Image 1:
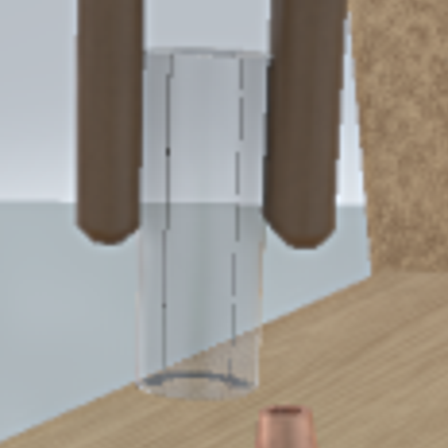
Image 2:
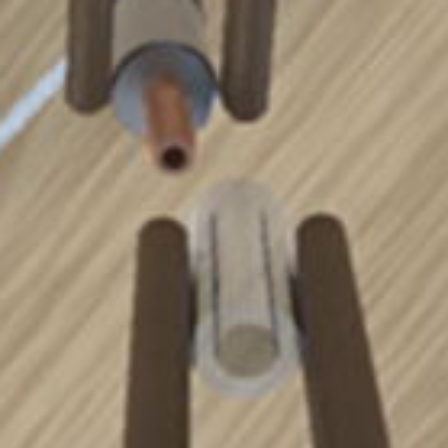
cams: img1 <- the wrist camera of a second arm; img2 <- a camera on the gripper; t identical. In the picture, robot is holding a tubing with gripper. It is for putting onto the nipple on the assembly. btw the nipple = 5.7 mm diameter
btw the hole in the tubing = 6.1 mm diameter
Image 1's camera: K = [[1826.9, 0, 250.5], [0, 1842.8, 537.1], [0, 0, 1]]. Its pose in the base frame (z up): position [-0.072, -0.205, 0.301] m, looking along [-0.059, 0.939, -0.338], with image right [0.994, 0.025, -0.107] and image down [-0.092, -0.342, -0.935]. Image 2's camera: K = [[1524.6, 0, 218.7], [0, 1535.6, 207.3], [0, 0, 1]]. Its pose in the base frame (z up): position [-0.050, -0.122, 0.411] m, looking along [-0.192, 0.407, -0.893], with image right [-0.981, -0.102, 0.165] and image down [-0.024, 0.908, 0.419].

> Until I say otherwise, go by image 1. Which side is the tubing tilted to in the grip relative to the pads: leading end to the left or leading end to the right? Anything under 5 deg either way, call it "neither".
neither

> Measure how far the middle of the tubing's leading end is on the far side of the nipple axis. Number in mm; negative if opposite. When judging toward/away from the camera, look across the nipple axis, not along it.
7.3

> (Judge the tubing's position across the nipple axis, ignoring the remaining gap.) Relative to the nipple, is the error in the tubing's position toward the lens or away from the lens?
Away from the lens

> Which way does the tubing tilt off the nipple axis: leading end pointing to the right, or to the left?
Left

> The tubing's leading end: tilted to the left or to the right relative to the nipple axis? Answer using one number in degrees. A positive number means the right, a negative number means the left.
-4.0

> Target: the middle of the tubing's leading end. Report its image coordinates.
[196, 386]

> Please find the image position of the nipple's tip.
[285, 411]

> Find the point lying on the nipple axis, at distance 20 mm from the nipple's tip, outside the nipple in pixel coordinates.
[279, 166]

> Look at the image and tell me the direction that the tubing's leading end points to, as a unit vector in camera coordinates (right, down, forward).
[-0.04, 0.94, 0.33]

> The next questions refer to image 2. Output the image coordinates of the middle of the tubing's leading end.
[238, 222]

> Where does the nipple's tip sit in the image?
[174, 158]

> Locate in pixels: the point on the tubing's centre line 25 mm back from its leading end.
[245, 335]

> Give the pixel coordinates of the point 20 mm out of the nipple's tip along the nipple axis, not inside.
[186, 241]

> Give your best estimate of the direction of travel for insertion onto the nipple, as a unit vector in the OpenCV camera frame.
[-0.09, -0.43, 0.90]

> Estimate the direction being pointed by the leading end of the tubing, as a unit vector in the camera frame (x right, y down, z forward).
[-0.02, -0.43, 0.90]

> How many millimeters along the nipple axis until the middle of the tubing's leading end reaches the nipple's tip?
0.5 mm

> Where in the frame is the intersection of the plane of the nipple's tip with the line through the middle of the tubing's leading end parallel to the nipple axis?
[237, 220]

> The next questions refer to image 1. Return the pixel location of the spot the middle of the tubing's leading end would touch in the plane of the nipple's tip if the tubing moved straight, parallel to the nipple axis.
[196, 391]

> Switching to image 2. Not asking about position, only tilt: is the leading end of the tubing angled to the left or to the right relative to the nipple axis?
Right
